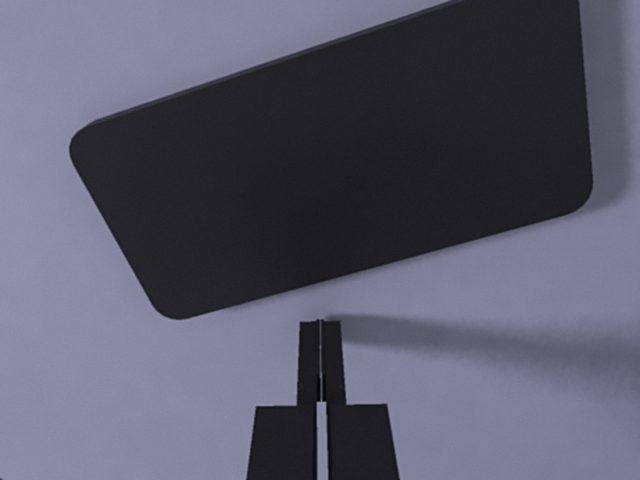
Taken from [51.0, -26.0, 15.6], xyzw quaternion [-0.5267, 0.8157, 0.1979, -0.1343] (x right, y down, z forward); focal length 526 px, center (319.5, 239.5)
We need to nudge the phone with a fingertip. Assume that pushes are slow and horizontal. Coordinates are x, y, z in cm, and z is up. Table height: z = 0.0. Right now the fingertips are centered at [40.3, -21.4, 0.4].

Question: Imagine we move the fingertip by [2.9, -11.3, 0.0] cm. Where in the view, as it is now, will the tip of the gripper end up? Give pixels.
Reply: [630, 131]

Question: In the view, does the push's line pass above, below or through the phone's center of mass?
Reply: Below it

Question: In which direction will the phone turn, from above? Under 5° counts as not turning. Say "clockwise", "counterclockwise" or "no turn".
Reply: counterclockwise
